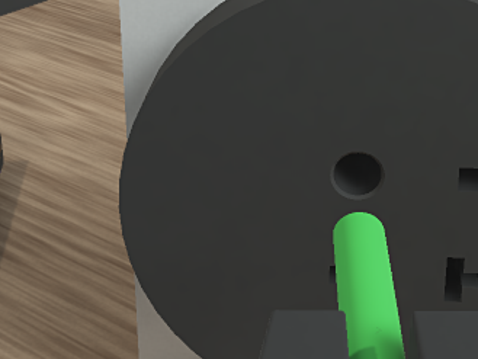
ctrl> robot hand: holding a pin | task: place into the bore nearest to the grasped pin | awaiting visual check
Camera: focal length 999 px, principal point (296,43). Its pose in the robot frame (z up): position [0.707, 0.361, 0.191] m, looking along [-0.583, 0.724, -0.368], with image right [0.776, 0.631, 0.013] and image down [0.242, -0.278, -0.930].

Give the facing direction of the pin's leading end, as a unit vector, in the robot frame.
[-0.64, 0.77, 0.00]

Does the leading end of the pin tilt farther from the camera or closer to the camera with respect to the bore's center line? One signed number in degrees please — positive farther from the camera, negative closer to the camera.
-0.2

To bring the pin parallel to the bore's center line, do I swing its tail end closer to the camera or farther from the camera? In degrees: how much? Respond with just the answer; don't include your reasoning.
Closer, 0.2°

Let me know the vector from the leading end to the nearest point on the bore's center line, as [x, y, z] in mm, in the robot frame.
[-0.1, -0.1, 0.0]

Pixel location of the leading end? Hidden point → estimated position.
(358,234)

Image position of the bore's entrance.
(357,175)

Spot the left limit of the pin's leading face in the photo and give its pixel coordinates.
(333,235)

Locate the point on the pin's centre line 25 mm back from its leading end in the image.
(371,336)

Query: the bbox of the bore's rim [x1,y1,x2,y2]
[333, 154, 381, 196]

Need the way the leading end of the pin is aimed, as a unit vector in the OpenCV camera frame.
[-0.01, -0.37, 0.93]

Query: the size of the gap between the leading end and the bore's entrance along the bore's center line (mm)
18.8 mm

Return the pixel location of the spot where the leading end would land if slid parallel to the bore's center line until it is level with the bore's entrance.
(358,175)

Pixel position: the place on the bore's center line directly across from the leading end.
(358,234)
